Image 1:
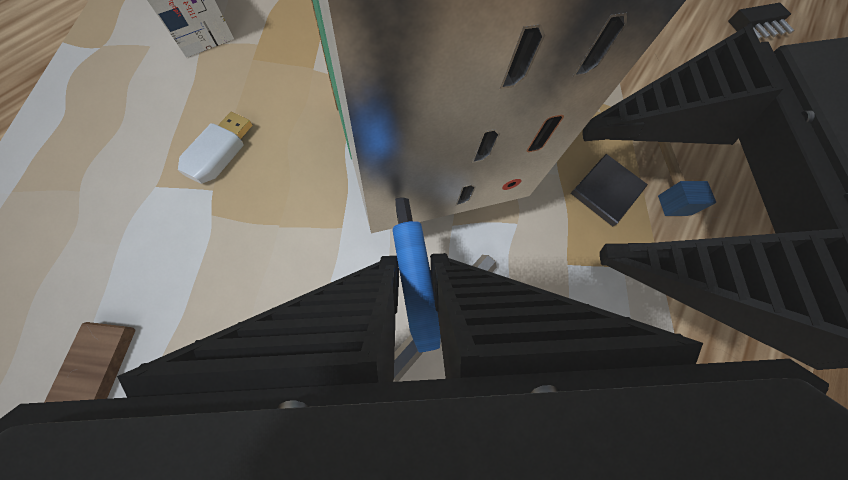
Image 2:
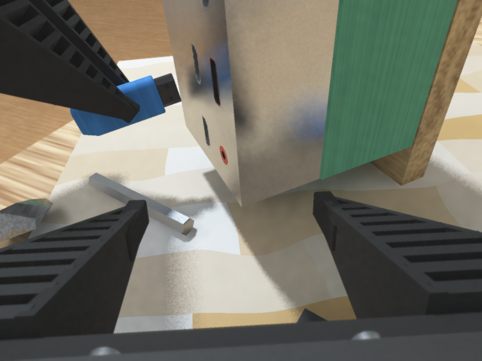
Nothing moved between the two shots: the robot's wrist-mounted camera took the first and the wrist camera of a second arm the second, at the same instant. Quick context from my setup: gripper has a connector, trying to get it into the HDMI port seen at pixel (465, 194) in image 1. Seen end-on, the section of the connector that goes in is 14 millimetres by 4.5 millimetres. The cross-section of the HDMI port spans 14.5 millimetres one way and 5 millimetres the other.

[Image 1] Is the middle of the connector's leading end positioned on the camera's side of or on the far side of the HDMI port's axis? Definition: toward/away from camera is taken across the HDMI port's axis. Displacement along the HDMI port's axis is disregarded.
Camera's side
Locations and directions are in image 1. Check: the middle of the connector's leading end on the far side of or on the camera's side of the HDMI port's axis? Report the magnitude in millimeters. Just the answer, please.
Camera's side, 18.4 mm
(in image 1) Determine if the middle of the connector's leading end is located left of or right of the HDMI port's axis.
Left
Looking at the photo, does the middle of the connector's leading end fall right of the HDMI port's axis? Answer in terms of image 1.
No
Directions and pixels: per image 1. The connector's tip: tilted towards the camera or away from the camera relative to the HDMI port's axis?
Towards
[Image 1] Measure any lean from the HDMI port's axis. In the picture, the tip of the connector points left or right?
right
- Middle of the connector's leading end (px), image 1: [402, 204]
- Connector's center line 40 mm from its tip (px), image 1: [423, 321]
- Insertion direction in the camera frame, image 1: [-0.28, -0.90, 0.32]
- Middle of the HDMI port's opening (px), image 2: [206, 132]
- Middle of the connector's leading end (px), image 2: [176, 87]
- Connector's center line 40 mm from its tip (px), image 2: [95, 115]
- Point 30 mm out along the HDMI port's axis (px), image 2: [140, 151]
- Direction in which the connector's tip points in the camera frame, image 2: [0.92, -0.36, 0.14]
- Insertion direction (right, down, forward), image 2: [0.91, -0.31, 0.29]
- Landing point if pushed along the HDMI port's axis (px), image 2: [183, 86]
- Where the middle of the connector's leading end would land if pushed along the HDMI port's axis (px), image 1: [399, 195]
